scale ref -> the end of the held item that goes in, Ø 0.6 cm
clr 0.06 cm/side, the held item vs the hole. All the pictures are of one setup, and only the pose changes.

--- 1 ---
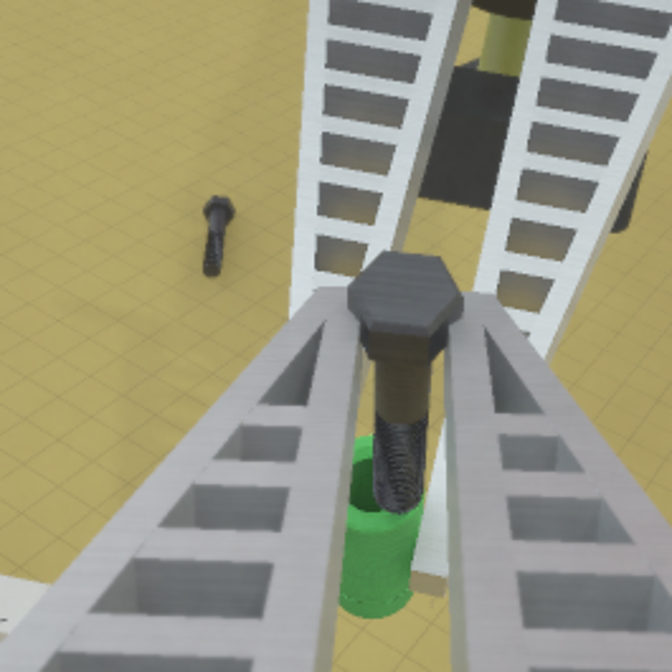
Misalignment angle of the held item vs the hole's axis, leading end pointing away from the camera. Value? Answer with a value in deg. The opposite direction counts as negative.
-3
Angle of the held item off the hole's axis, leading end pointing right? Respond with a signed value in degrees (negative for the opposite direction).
0
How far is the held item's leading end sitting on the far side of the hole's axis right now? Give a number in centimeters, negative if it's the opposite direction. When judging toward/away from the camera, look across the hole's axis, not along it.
-0.3
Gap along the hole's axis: 0.3 cm

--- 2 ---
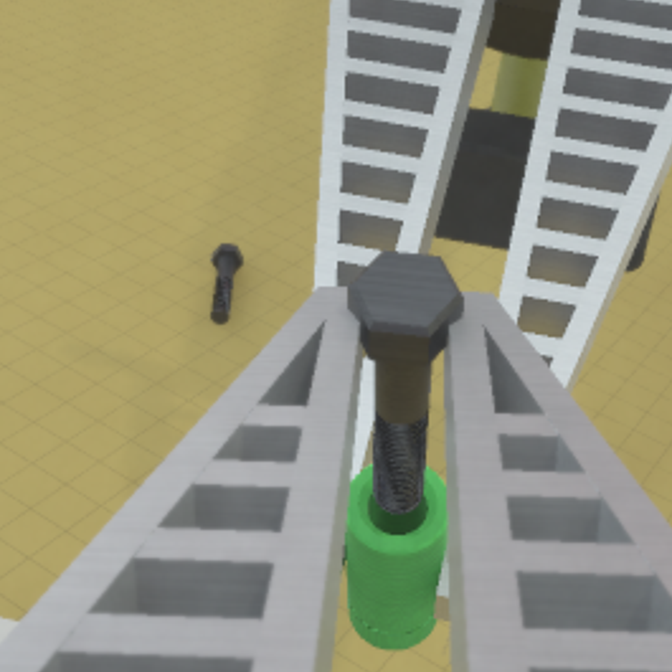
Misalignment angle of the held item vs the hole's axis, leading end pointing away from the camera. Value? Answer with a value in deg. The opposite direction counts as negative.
0
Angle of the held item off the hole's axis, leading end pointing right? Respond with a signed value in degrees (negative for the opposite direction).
0
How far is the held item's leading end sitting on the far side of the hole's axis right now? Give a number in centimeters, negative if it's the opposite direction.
0.0
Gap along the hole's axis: 0.3 cm

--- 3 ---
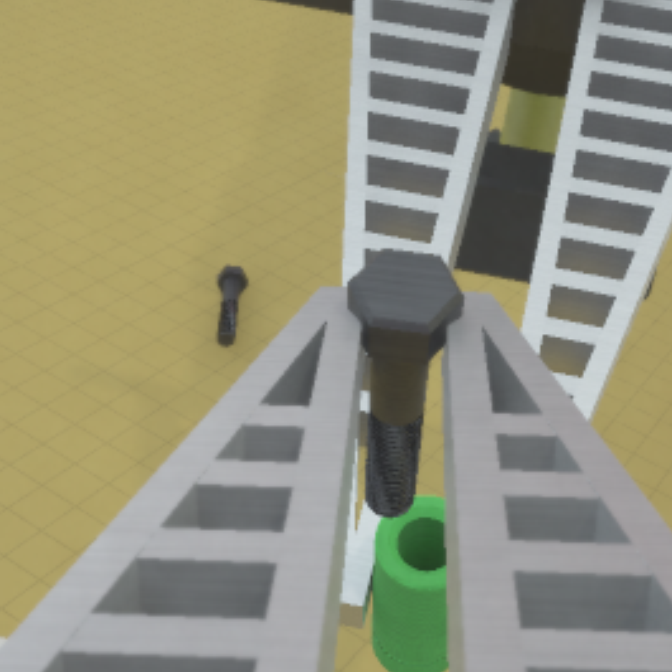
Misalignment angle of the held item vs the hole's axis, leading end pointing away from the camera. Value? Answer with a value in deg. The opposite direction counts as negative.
-1
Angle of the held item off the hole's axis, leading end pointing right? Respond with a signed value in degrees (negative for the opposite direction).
-1
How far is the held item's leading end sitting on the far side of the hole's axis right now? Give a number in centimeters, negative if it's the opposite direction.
0.0
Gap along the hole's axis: 0.9 cm

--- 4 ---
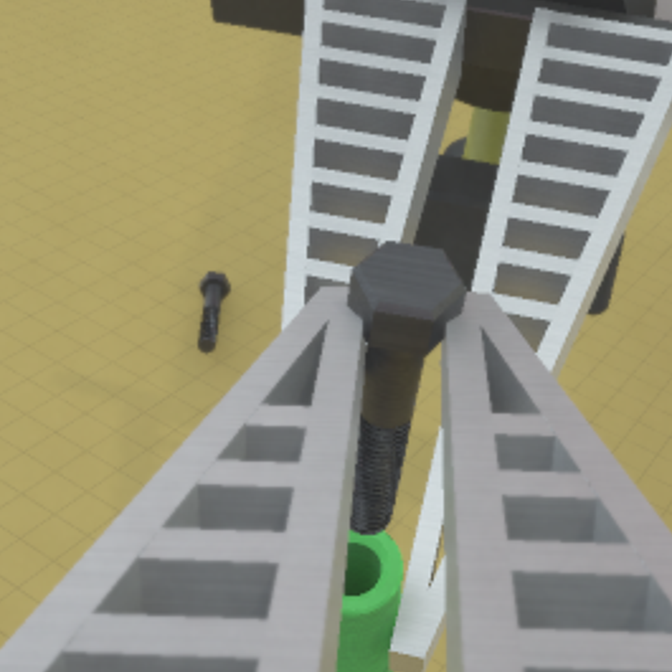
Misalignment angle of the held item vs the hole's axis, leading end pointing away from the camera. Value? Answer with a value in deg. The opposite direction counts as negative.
-7
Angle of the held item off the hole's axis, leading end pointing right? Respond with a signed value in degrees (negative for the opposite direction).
-6
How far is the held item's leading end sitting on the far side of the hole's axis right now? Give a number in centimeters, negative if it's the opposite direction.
-0.2
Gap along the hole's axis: 1.7 cm

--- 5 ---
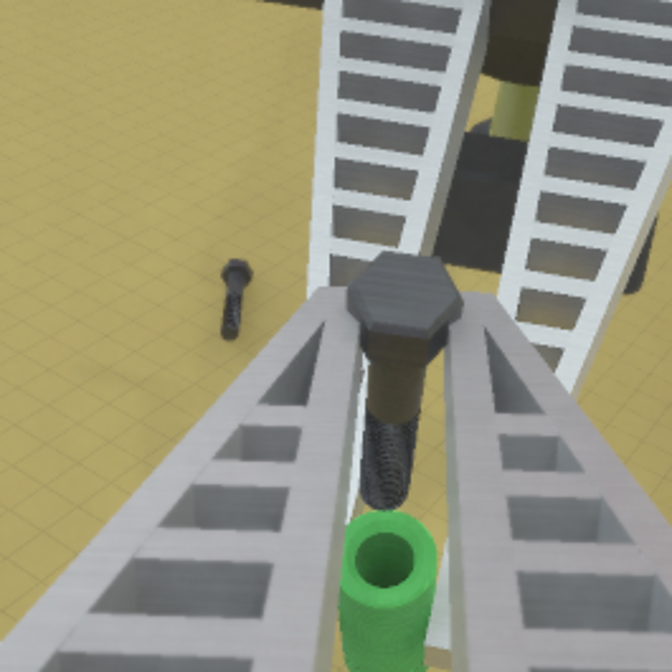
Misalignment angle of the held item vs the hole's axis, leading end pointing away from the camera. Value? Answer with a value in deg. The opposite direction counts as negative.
0
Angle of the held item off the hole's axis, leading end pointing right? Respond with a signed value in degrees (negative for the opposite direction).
-4
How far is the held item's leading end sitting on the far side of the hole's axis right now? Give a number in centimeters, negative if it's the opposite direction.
0.4
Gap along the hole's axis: 0.8 cm

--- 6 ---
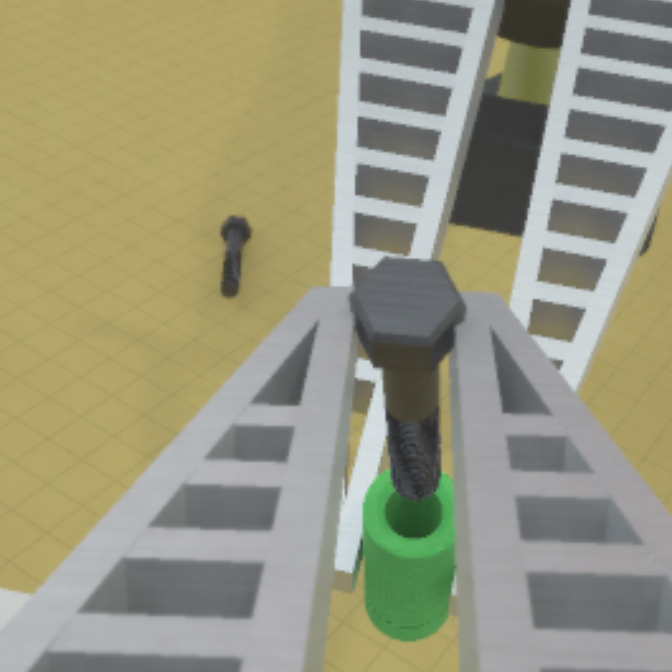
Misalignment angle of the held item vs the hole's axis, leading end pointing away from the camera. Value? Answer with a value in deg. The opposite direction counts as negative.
2
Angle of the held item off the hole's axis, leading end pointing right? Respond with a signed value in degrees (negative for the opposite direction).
3
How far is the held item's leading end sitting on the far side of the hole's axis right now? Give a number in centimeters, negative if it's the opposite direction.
0.0
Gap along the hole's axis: 0.8 cm

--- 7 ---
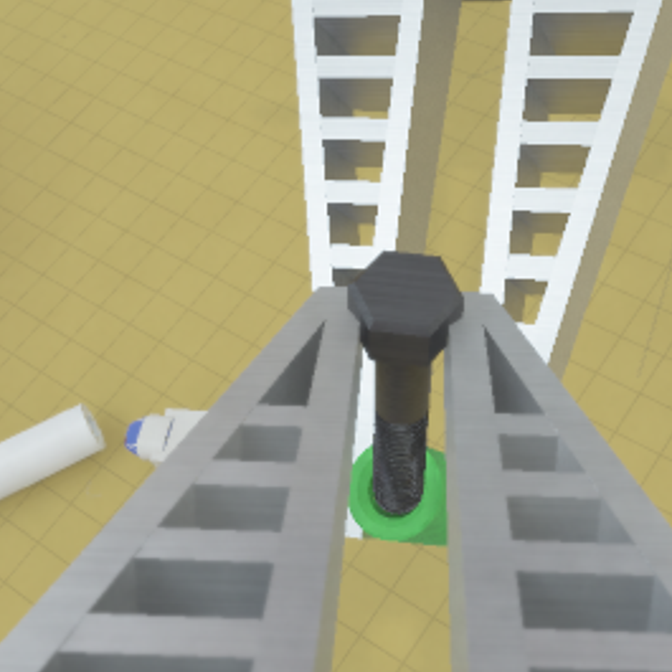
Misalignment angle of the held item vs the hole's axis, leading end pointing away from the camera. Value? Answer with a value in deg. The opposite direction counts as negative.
15
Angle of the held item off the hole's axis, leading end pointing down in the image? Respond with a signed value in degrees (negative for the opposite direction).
28
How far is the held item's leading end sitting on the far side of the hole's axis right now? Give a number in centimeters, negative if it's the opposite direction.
-0.4
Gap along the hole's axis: 0.8 cm

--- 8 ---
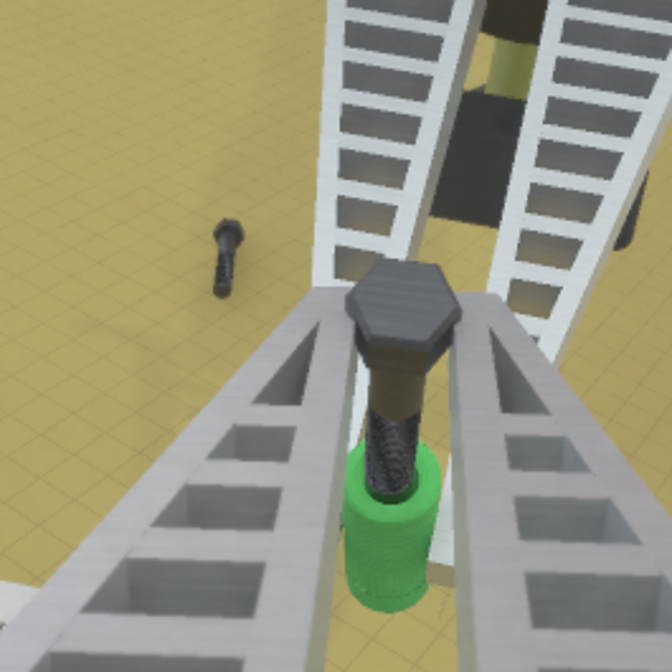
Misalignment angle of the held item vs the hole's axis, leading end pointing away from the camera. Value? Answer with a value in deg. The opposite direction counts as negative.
4
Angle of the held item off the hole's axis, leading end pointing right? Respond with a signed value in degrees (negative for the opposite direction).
-2
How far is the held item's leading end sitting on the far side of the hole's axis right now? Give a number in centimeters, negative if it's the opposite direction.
-0.4
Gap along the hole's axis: 0.9 cm
